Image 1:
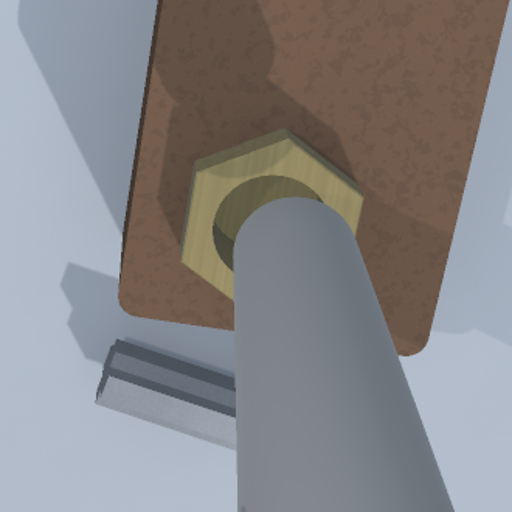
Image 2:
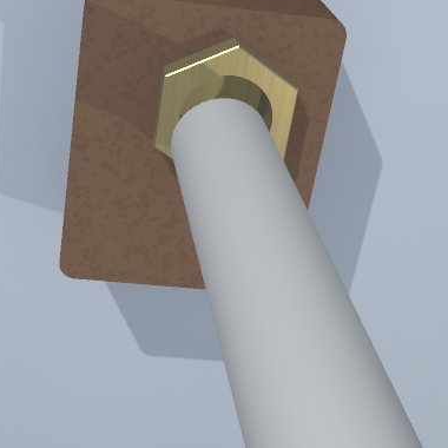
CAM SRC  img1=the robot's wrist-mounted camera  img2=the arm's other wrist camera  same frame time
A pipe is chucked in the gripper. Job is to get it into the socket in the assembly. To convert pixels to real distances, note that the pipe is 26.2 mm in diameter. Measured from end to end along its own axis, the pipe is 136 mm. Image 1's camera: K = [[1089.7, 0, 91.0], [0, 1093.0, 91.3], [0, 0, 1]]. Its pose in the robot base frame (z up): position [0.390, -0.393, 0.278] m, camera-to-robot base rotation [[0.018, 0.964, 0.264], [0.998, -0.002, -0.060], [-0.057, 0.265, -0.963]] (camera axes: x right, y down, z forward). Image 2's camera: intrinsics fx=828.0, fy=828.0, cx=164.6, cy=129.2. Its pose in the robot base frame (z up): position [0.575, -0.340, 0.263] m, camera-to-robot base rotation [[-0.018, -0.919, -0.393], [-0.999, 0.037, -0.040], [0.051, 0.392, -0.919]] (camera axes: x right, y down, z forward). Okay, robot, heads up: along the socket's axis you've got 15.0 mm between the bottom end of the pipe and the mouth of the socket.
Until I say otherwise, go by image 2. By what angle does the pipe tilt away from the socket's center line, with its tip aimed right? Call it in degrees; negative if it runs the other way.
-2

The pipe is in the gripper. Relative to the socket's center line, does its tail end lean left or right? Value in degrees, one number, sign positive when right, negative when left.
2

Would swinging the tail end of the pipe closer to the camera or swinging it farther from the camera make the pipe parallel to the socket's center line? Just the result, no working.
closer

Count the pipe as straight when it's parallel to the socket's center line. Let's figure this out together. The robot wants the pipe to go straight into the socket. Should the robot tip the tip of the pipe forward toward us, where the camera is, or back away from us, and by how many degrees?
Back away from us, 5 degrees.
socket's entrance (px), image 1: (271, 230)
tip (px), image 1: (295, 256)
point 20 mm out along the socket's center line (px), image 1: (281, 267)
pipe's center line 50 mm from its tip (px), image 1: (313, 356)
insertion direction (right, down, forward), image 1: [0.06, -0.26, 0.96]
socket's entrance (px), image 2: (226, 119)
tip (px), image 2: (219, 142)
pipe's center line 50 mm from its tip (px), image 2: (260, 254)
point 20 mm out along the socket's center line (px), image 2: (235, 148)
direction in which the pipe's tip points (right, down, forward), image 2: [-0.11, -0.46, 0.88]
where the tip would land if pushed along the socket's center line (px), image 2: (213, 121)
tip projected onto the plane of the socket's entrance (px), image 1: (287, 229)
